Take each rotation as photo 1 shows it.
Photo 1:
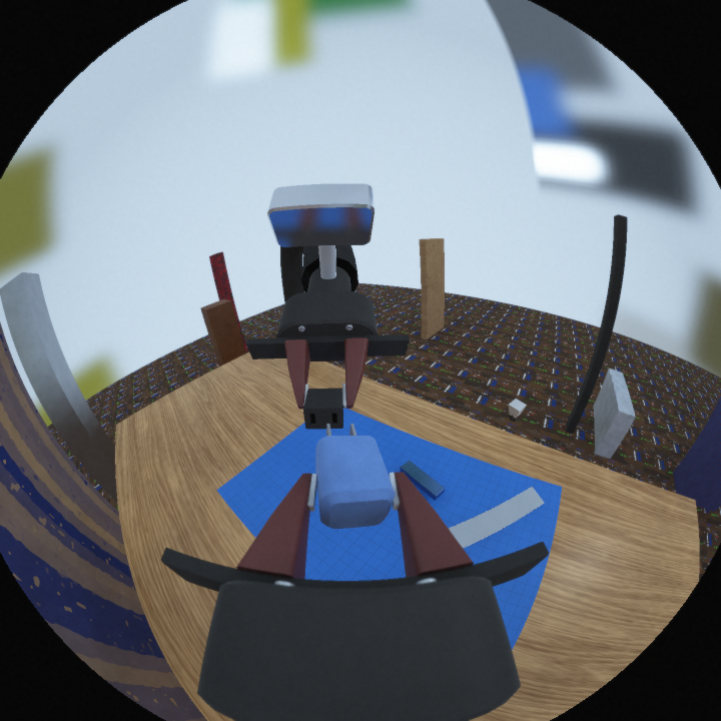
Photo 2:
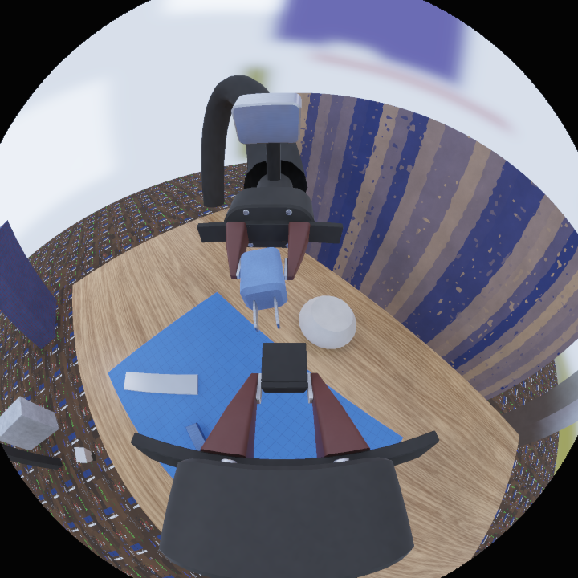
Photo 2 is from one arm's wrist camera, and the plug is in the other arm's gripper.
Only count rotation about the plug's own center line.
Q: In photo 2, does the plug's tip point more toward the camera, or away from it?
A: Toward
